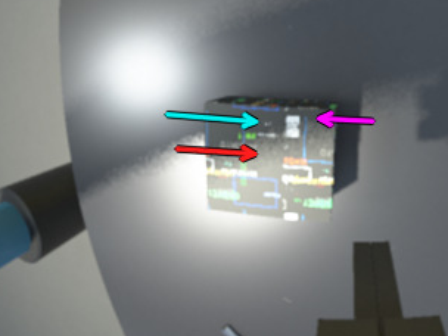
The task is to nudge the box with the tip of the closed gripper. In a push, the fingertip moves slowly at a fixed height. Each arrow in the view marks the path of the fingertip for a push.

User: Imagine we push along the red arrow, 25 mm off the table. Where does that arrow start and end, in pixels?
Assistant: From (177, 148) to (254, 154)

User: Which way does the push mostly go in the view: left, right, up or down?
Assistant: right

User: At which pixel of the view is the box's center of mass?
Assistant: (274, 154)

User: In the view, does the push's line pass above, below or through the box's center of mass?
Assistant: Through it

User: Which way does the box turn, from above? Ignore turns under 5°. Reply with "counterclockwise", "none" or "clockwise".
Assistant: none
